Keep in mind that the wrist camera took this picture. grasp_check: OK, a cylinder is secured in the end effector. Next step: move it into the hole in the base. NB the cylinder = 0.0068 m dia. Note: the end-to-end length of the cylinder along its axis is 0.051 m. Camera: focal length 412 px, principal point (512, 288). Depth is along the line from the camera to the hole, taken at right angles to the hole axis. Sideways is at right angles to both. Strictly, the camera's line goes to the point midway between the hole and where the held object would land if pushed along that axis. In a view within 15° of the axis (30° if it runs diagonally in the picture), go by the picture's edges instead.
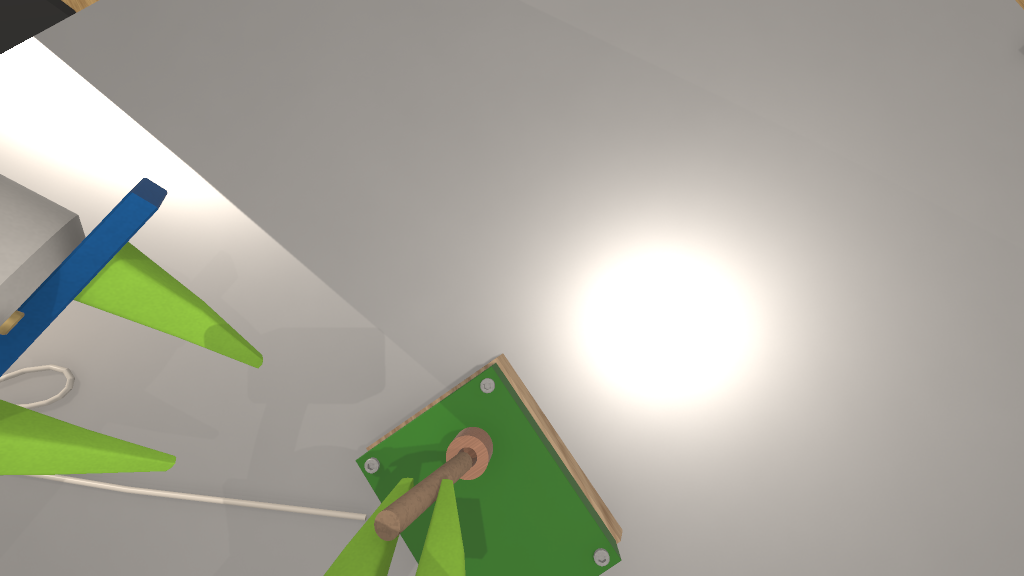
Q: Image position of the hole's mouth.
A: (467, 457)
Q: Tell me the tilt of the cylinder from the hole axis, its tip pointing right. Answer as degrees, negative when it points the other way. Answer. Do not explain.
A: 9
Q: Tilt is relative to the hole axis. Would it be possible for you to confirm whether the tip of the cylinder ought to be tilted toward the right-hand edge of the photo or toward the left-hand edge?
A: It ought to be tilted toward the left-hand edge.
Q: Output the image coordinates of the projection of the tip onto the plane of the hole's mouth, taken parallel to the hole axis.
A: (467, 455)
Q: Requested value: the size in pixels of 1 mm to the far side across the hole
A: 2.7
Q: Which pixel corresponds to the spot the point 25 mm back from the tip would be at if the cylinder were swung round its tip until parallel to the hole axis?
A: (445, 491)
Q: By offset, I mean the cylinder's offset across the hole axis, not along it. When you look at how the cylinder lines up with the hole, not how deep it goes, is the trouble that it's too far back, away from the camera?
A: No
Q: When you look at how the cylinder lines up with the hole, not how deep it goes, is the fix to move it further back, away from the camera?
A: Yes
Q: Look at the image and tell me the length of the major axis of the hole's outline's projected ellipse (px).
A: 21
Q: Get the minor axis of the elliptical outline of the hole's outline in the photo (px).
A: 20
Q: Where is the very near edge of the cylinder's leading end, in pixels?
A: (467, 453)
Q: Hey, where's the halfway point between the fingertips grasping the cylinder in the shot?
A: (427, 482)
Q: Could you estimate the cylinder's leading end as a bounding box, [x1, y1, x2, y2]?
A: [454, 452, 472, 471]
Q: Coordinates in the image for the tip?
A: (463, 461)
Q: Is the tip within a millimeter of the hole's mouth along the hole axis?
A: no
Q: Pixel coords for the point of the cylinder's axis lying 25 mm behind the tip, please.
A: (433, 486)
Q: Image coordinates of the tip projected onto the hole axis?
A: (463, 464)
